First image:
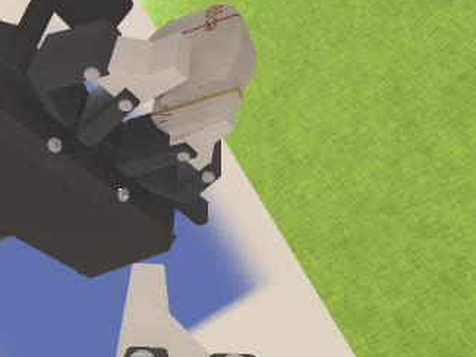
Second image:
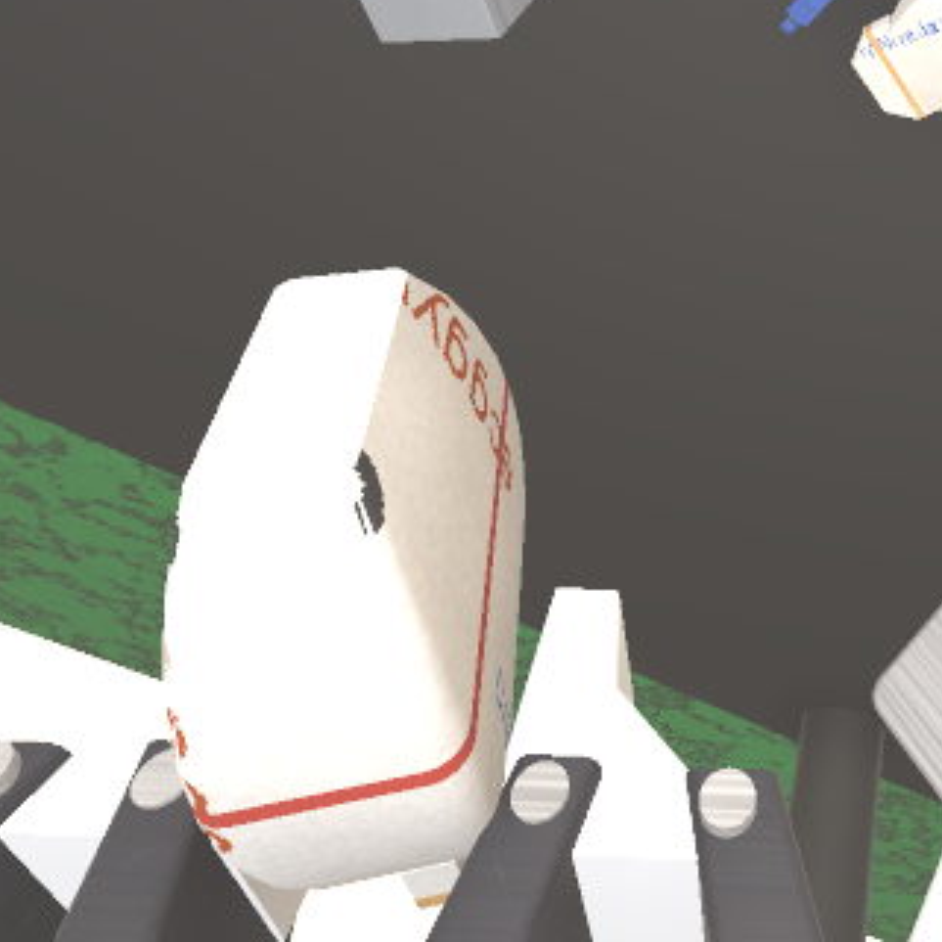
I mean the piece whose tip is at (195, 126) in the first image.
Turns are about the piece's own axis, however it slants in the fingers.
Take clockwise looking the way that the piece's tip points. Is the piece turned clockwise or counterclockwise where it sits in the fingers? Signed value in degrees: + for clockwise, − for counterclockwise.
-14
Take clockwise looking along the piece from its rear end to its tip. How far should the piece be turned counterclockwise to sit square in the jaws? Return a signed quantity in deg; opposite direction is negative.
-14
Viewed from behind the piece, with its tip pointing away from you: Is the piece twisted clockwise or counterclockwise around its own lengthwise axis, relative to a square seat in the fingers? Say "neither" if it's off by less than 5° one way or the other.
counterclockwise
